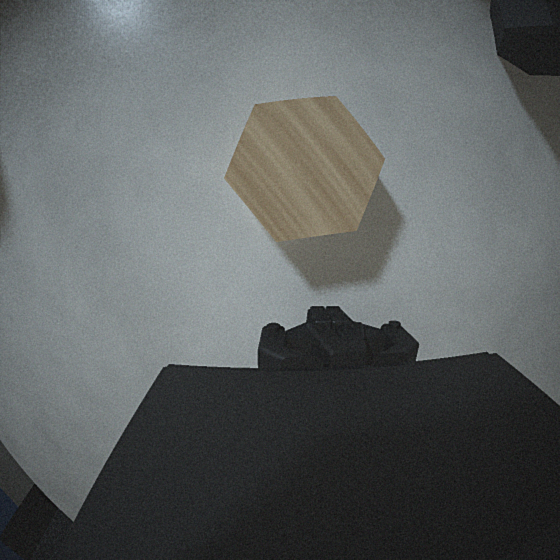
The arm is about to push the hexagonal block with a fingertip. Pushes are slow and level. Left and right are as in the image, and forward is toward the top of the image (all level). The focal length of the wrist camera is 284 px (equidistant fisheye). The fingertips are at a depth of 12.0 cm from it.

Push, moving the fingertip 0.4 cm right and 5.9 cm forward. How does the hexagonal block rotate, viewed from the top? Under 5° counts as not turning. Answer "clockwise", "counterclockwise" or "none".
counterclockwise

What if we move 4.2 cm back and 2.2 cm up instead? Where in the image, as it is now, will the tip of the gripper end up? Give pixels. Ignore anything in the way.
[323, 438]

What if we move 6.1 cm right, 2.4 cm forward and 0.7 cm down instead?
[445, 275]

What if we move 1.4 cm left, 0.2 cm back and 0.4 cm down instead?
[291, 333]
